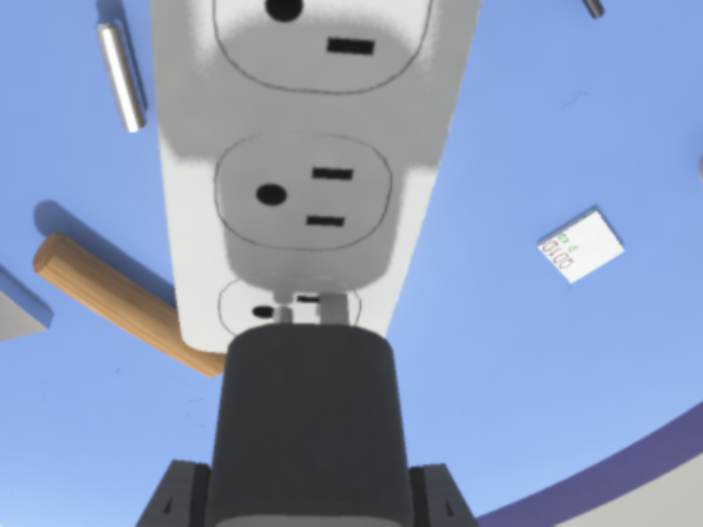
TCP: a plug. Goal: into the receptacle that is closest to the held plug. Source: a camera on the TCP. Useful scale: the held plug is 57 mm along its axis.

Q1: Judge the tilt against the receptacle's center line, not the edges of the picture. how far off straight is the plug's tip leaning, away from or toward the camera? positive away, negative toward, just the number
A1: +6.7°
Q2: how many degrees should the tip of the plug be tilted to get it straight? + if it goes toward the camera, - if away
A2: +6.7°
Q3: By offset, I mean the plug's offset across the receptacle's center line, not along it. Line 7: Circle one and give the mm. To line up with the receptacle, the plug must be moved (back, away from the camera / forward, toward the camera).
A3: Back, away from the camera, 3.4 mm
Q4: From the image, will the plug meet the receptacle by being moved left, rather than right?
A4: Yes
